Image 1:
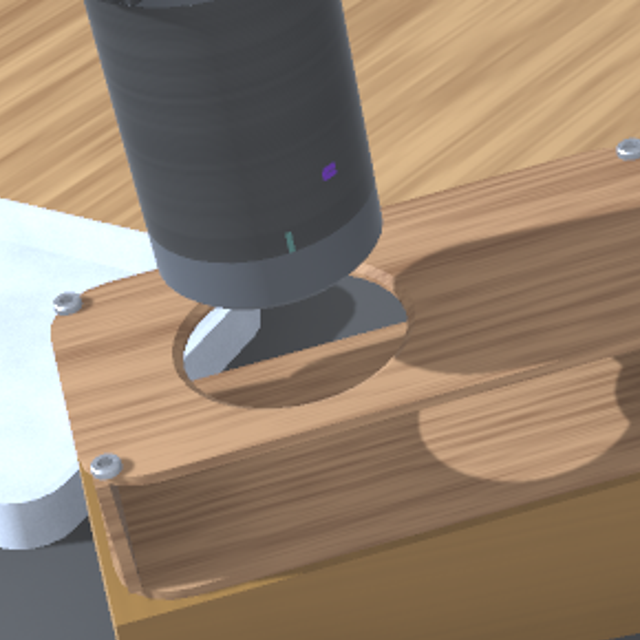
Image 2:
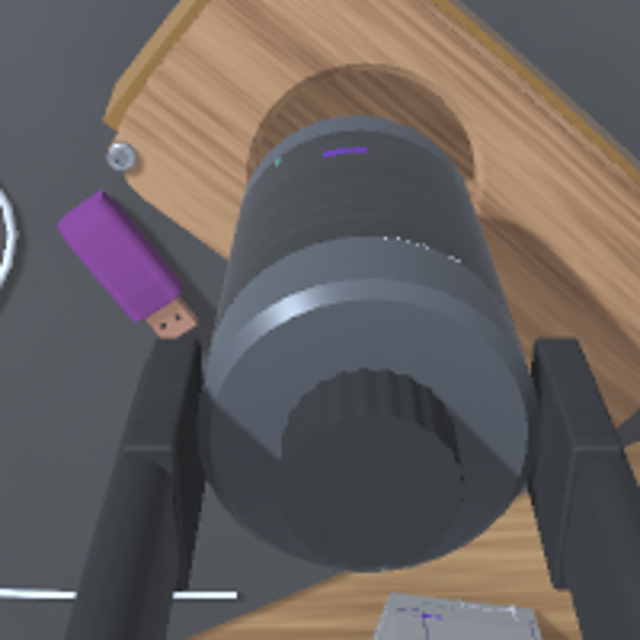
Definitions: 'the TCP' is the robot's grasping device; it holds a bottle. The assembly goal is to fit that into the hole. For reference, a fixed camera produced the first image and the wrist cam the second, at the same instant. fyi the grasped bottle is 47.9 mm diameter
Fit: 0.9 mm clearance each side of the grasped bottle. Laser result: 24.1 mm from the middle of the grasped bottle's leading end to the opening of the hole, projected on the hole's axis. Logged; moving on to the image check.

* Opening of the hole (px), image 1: (293, 331)
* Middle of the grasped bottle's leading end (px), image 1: (271, 246)
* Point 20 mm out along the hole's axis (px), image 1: (275, 253)
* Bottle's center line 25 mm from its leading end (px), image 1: (246, 141)
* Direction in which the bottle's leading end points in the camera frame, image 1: [0.16, 0.68, 0.72]
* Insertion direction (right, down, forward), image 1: [0.16, 0.68, 0.72]
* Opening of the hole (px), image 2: (365, 179)
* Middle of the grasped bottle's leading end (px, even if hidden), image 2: (356, 225)
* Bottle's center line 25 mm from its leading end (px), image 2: (359, 273)
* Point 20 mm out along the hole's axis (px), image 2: (368, 209)
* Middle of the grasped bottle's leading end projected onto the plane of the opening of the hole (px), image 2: (354, 187)
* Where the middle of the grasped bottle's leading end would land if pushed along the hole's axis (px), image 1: (292, 340)
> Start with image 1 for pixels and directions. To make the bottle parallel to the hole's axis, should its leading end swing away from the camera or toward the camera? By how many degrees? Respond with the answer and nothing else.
0 deg
